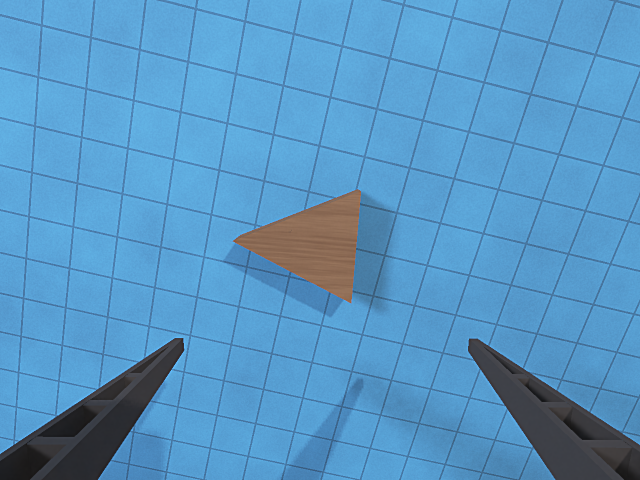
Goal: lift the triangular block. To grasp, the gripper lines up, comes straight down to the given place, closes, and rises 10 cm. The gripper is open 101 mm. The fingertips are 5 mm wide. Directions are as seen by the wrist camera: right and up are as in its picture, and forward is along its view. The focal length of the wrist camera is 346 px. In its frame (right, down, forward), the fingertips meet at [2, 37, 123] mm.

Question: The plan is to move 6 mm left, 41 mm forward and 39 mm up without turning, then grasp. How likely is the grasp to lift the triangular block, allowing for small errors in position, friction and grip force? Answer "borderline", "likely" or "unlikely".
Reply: likely

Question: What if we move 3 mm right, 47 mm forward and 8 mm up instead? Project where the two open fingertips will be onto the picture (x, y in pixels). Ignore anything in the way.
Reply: [226, 299] and [432, 299]

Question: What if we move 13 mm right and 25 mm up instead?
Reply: [220, 275] and [505, 274]

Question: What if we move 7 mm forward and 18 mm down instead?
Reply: [191, 385] and [459, 386]

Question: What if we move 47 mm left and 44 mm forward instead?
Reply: [123, 316] and [331, 316]

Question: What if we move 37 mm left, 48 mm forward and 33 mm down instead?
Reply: [146, 382] and [351, 382]

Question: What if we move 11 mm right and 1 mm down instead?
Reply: [214, 345] and [499, 346]

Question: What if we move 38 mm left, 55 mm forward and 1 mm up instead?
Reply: [152, 310] and [348, 310]
